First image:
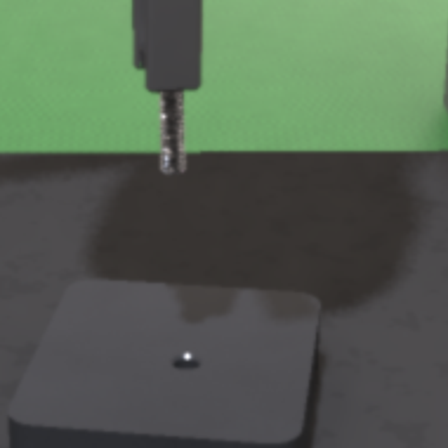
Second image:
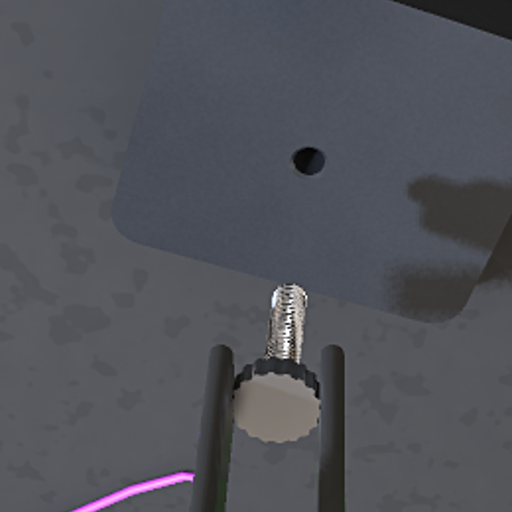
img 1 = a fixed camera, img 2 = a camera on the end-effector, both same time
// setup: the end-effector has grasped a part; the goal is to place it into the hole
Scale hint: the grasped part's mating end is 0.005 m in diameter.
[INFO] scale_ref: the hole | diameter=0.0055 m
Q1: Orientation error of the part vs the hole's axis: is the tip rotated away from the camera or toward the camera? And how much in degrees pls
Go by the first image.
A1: Away, 3°
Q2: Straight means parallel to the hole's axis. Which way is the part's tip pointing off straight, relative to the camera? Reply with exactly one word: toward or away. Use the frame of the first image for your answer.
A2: away
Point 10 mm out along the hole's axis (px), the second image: (308,192)
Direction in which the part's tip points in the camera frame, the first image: [0.03, 0.88, 0.48]
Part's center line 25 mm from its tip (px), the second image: (276,405)
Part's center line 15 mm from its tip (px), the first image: (171,99)
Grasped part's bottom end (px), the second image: (289,296)
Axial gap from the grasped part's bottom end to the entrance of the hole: 44.6 mm
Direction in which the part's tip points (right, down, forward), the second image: [0.04, -0.60, 0.80]
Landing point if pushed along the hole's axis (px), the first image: (172,367)
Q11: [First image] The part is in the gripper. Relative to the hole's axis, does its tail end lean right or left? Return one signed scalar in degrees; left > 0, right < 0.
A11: 1
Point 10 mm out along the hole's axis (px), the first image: (186,319)
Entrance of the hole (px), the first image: (186,361)
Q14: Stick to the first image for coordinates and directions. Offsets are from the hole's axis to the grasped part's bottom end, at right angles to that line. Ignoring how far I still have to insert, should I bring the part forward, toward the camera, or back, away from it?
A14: I should bring it back.
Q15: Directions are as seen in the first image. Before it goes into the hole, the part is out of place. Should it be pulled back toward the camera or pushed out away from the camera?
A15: Pushed out
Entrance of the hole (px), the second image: (309,163)
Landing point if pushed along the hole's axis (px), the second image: (297,147)
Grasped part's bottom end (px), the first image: (172,169)
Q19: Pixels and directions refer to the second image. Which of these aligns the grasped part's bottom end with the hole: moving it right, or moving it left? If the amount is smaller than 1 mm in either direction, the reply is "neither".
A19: Right
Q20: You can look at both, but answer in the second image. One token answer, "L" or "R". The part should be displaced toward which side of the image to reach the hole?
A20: R
